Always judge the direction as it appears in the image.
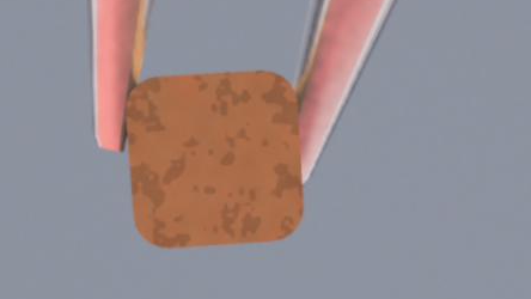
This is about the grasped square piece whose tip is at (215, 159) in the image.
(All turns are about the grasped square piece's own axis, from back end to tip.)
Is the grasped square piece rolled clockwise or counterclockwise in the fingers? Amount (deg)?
15.7° counterclockwise
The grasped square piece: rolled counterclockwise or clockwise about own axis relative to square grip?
counterclockwise
